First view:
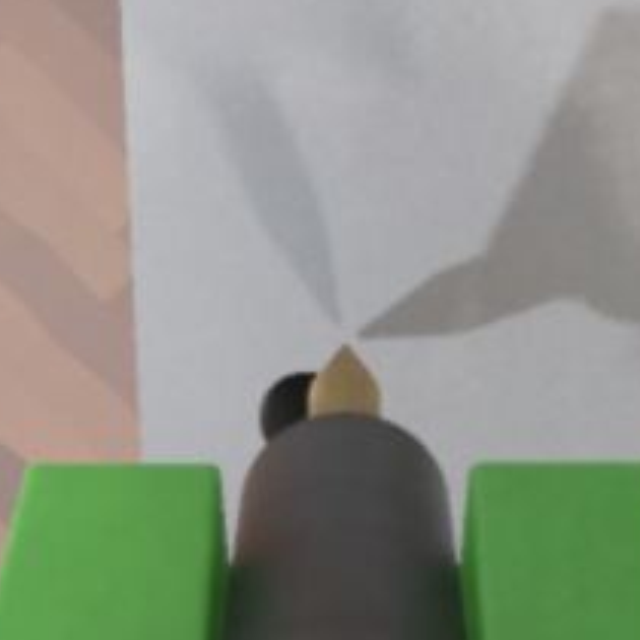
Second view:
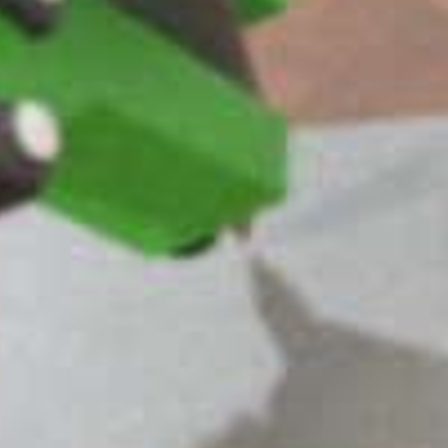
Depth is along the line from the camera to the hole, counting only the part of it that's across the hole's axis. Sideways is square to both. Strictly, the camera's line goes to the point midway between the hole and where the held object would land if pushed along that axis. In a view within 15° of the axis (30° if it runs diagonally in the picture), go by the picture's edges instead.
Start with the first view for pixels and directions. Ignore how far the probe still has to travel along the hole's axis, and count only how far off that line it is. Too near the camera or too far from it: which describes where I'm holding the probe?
Too near the camera.

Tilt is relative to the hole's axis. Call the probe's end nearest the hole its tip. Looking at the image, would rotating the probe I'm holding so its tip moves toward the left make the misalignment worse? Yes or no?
Yes

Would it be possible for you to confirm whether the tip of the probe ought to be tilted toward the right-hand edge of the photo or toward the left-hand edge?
It ought to be tilted toward the right-hand edge.
